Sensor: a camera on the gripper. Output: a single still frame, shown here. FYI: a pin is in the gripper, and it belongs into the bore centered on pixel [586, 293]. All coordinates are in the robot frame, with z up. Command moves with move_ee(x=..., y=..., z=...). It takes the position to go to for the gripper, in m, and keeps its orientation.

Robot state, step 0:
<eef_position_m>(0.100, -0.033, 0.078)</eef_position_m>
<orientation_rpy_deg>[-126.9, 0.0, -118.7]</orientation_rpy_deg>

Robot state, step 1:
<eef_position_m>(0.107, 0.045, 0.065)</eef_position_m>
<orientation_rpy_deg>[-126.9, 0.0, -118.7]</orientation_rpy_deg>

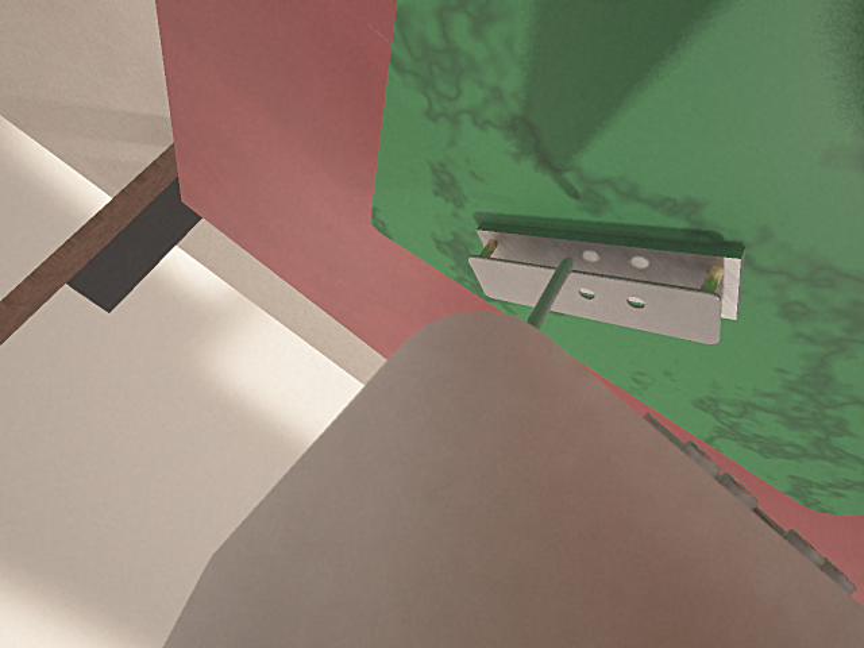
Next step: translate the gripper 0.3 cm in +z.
move_ee(x=0.107, y=0.045, z=0.068)

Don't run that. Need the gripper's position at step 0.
(0.100, -0.033, 0.078)

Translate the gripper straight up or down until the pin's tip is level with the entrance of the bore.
move_ee(x=0.107, y=0.045, z=0.062)

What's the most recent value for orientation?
[-126.9, 0.0, -118.7]
